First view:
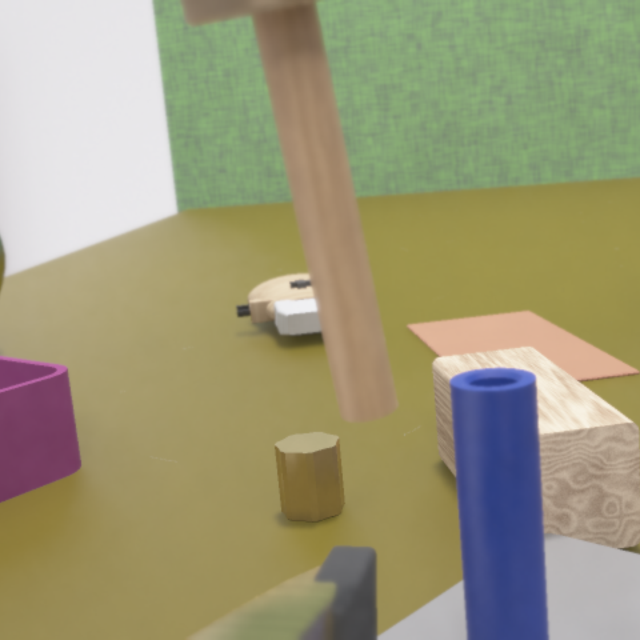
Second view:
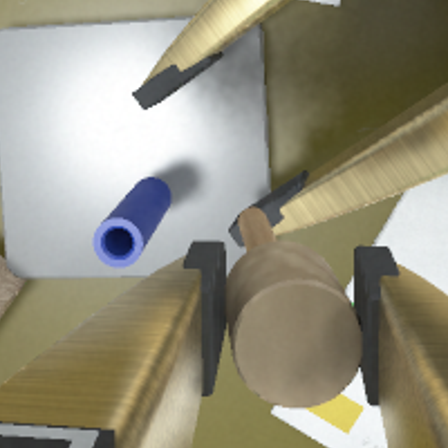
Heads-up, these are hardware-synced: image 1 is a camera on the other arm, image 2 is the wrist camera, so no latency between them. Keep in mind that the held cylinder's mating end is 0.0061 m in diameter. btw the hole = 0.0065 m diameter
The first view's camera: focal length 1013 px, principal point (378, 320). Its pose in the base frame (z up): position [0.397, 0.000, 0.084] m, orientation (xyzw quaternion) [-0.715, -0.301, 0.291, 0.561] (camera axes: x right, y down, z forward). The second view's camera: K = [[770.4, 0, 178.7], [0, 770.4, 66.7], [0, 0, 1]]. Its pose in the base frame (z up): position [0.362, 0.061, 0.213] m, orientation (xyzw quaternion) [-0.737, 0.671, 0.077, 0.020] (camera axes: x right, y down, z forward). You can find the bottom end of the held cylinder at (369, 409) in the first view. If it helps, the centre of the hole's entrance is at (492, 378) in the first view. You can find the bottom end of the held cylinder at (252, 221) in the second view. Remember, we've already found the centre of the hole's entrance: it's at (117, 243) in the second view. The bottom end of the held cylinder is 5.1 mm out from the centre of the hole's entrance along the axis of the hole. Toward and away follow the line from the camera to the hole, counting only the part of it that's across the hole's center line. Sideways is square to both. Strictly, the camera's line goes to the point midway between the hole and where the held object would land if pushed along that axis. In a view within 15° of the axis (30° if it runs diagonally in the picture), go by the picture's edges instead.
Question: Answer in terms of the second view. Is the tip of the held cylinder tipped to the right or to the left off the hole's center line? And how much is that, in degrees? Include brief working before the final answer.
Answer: Tip at (252, 221)
50 mm back along its center line: (289, 320)
If it were straight, that would be at (236, 314)
The difference has a component of 50.3 px to the right
At about 7.04 px/mm, that's 50.3 / 7.04 = 7.1 mm
Its back end leans asin(7.1 / 50) = 8° that way, so its tip points to the left
Answer: Left, 8°
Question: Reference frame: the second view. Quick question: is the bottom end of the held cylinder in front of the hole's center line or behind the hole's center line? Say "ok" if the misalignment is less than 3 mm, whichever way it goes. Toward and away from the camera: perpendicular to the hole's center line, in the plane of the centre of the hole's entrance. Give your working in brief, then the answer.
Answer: The second view: tip at (252, 221), hole at (117, 243)
The first view: tip at (369, 409), hole at (492, 378)
Let g be the gap along the axis, d the offset away from the second view's camera, and s the offset to the right in the second view
s ≈ 24.1 mm
In the second view it looks -20.1 mm out along the axis: 0.36 g + 0.92 d - 0.18 s = -20.1
In the first view it looks -2.6 mm out along the axis: 0.96 g + 0.24 d - 0.12 s = -2.6
Solving: g = 5.1 mm, d = -19.1 mm
Answer: In front
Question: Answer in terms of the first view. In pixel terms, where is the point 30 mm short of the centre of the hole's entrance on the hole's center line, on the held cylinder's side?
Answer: (479, 147)
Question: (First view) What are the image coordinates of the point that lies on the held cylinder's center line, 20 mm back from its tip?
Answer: (329, 224)
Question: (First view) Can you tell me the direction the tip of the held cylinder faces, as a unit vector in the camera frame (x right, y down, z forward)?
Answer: [0.19, 0.94, 0.30]
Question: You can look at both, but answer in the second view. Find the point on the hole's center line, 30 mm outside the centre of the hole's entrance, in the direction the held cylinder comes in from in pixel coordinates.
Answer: (82, 291)
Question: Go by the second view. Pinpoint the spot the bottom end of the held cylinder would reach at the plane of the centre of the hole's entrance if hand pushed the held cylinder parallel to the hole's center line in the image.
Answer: (253, 215)
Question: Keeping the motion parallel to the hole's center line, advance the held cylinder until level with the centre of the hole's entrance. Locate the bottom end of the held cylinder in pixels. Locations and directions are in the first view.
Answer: (373, 455)
